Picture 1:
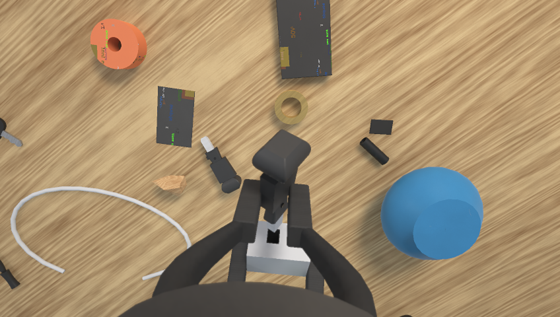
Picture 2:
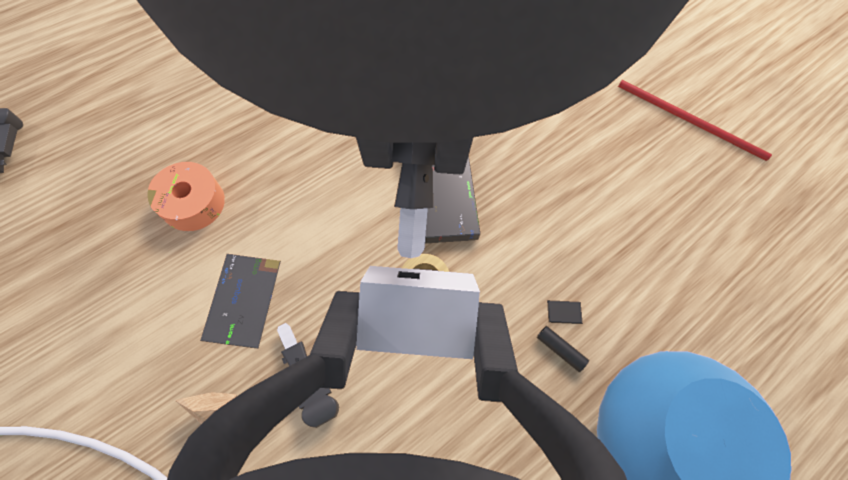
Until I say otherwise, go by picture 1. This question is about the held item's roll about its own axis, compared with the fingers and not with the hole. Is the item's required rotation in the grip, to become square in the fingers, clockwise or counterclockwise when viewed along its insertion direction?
Counterclockwise
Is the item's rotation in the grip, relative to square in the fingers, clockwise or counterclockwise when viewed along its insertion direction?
Clockwise
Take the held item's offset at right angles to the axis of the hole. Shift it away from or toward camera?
Toward
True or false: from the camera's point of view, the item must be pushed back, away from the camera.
False
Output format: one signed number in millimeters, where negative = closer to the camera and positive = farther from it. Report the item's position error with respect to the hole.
2.4
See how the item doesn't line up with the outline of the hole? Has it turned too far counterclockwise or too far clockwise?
clockwise
